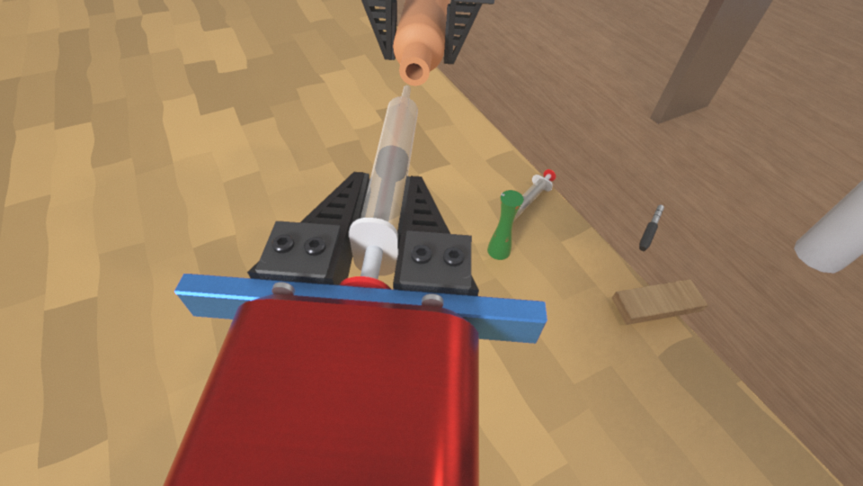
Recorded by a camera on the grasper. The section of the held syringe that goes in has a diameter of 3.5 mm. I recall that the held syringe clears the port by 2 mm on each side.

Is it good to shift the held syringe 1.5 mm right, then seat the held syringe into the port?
Yes. It's already straight, so go ahead.
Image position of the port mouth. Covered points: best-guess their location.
(414, 71)
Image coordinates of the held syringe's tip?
(407, 88)
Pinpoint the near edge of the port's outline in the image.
(416, 63)
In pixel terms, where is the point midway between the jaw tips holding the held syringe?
(388, 183)
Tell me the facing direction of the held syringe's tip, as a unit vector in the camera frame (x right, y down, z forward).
[0.07, -0.76, 0.64]
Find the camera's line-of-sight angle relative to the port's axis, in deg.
29°
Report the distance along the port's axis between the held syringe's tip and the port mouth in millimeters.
13.5 mm
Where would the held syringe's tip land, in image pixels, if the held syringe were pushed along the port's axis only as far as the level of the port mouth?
(410, 71)
